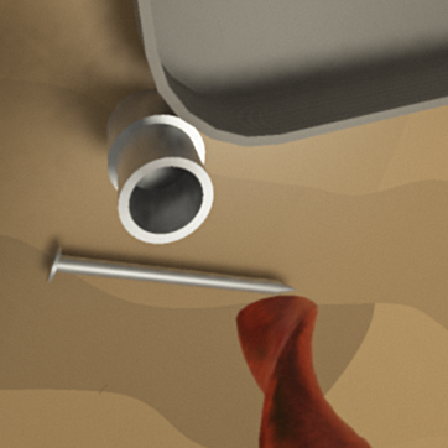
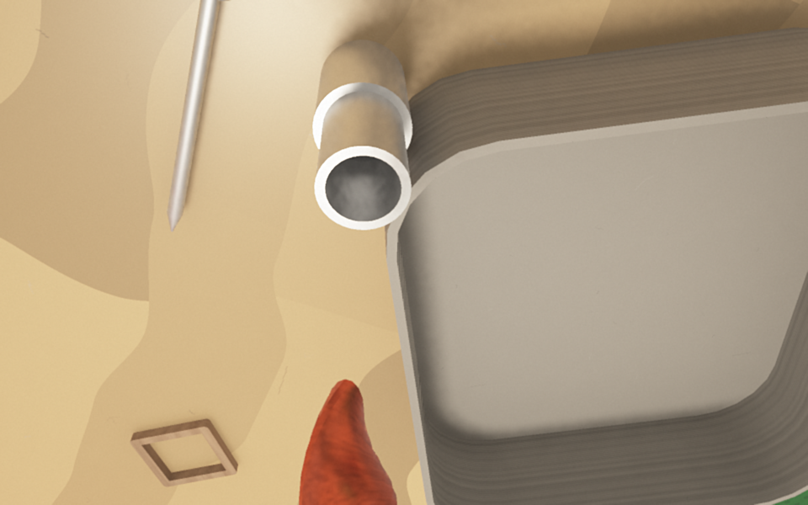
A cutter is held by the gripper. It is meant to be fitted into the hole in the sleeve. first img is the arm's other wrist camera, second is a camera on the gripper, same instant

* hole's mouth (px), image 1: (167, 200)
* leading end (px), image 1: (276, 312)
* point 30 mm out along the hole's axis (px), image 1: (182, 266)
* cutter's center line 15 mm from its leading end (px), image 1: (291, 369)
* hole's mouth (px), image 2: (363, 189)
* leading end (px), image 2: (345, 410)
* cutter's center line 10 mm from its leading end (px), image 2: (346, 462)
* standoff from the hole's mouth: 45 mm
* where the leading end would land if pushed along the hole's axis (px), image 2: (349, 242)
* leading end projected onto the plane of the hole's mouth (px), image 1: (227, 205)
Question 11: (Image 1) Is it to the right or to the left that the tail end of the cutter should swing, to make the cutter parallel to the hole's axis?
right
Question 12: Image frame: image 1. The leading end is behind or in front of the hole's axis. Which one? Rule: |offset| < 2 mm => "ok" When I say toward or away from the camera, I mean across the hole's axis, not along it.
behind
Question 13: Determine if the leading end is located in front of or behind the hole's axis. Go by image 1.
behind
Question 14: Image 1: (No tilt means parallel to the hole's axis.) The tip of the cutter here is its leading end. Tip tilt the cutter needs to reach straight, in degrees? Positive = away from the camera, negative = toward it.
-4°
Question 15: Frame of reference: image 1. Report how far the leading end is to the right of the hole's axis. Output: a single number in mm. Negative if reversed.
11
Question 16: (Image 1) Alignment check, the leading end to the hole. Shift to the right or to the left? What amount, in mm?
11 mm left
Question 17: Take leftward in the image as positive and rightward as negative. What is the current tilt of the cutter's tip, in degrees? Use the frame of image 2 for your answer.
2°
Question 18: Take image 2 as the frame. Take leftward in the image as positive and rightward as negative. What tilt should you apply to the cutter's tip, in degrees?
-2°
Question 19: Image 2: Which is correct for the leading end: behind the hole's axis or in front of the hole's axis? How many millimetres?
13 mm behind
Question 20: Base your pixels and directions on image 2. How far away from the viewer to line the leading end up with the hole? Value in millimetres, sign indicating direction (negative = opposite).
-13
